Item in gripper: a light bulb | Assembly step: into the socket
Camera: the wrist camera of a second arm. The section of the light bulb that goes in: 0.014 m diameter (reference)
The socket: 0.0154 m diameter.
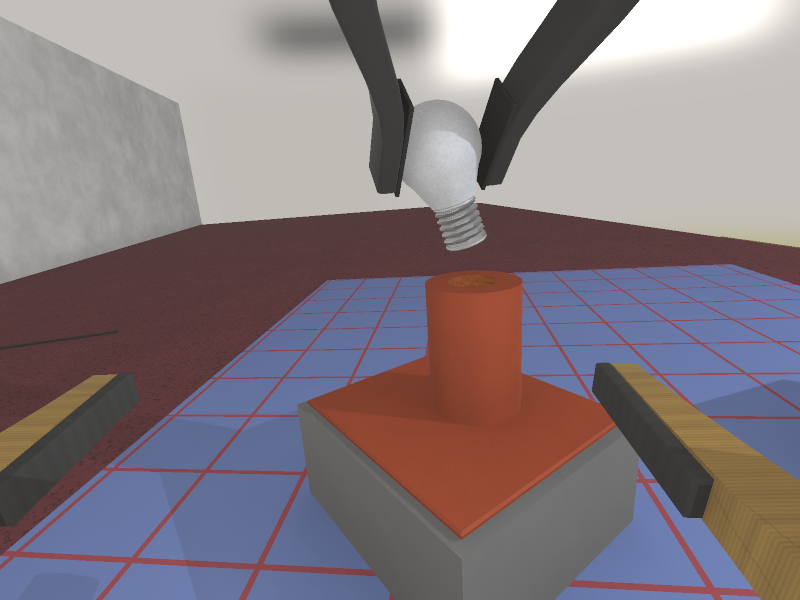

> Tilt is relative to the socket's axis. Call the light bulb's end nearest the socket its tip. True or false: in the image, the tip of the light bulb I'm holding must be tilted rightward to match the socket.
False
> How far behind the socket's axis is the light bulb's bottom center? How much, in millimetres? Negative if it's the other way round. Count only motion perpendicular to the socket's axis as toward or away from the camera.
11.0
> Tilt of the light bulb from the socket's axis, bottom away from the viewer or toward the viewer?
away
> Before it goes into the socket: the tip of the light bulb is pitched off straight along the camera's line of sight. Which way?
Away from the lens
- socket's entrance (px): (472, 280)
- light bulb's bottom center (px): (466, 242)
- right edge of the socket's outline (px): (498, 280)
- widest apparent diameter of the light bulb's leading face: 42 px
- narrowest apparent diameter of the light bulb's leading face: 11 px
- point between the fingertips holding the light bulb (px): (435, 179)
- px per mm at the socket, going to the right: 3.3
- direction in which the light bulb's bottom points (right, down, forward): [0.35, 0.87, 0.33]
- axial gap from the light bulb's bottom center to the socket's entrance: 10.1 mm
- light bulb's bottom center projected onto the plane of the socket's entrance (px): (467, 273)
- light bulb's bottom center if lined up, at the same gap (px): (472, 248)
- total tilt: 18°
